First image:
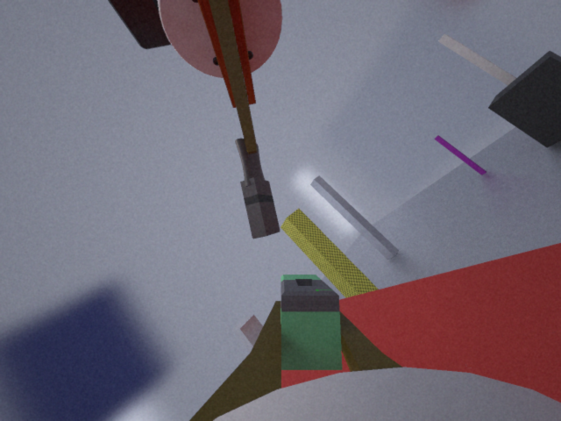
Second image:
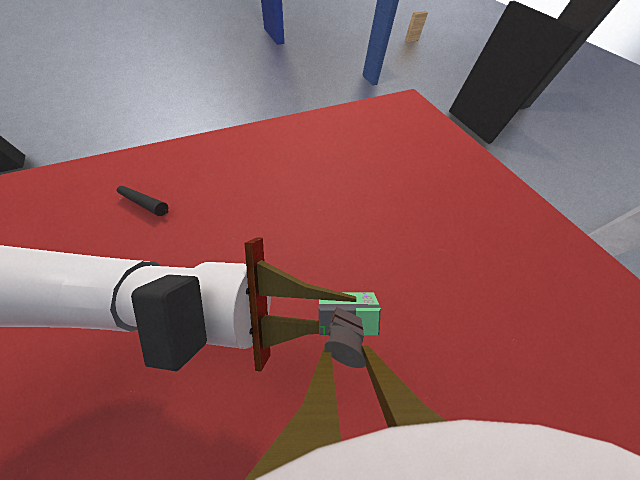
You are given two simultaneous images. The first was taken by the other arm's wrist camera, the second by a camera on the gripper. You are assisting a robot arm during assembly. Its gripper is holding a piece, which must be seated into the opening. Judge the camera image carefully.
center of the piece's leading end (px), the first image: (267, 235)
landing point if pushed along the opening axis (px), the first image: (266, 282)
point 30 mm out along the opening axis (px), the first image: (304, 218)

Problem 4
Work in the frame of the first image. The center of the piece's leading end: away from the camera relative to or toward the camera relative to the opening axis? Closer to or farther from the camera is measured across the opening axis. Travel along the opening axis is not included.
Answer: toward
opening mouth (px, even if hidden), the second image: (345, 323)
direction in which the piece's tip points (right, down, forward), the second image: [0.13, 0.01, 0.99]

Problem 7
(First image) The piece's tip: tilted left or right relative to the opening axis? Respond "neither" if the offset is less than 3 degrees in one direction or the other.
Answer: right

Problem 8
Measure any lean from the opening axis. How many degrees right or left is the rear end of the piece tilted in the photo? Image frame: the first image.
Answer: 12.5° left.
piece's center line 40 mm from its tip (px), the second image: (345, 348)
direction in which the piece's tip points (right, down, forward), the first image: [0.22, 0.97, -0.06]

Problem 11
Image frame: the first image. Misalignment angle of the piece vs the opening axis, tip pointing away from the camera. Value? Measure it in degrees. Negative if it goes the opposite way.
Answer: 6.0
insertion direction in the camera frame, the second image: [0.03, -0.21, 0.98]
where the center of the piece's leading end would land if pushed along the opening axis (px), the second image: (343, 300)
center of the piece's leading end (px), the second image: (346, 317)
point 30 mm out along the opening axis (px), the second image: (350, 353)

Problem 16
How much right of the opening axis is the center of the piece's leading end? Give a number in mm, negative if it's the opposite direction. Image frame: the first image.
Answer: -18

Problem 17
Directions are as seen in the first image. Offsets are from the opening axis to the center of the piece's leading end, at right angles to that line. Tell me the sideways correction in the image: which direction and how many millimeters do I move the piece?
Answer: Right, 18 mm
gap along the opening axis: 22 mm
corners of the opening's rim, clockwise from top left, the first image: (295, 279), (311, 279), (317, 286), (298, 286)
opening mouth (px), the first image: (305, 282)

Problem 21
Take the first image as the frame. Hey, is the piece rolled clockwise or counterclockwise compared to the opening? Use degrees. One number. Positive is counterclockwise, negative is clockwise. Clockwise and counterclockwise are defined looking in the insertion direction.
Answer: -23.3
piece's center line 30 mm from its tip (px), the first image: (254, 174)

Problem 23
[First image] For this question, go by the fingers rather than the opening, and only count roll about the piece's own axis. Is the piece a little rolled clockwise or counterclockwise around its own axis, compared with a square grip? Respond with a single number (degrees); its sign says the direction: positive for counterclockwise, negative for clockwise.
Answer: -24.5
